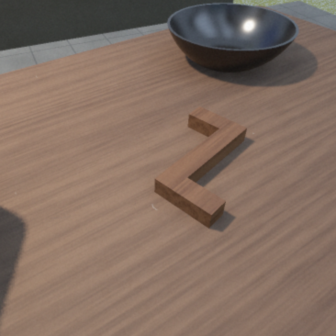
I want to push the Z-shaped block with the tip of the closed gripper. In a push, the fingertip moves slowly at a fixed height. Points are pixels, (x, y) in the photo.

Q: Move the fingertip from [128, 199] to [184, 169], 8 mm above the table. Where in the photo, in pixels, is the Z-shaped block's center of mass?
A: [203, 157]

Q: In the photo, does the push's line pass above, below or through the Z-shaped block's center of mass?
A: Through it

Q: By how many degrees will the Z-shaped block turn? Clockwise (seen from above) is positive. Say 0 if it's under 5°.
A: 0
